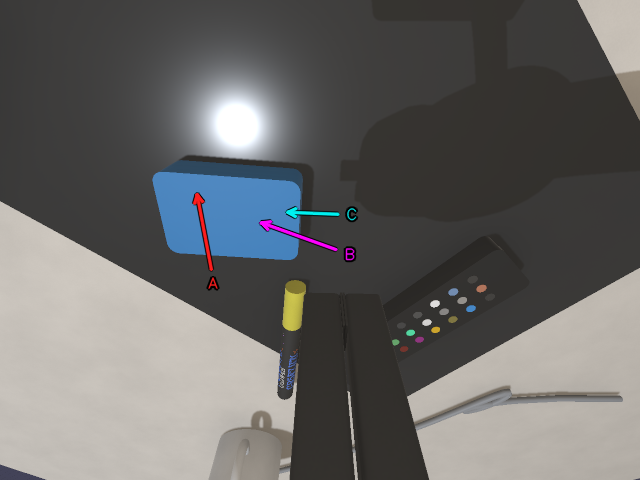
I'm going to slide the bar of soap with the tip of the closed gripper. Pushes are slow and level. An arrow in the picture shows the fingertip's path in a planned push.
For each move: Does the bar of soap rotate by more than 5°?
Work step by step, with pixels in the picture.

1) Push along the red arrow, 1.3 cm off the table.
Center of mass: [235, 211]
Path: [211, 269] to [197, 194]
Looking along the push, its line passes 2.3 cm left of the center of mass.
Pushing on the left turns it clockwise.
Answer: Yes.
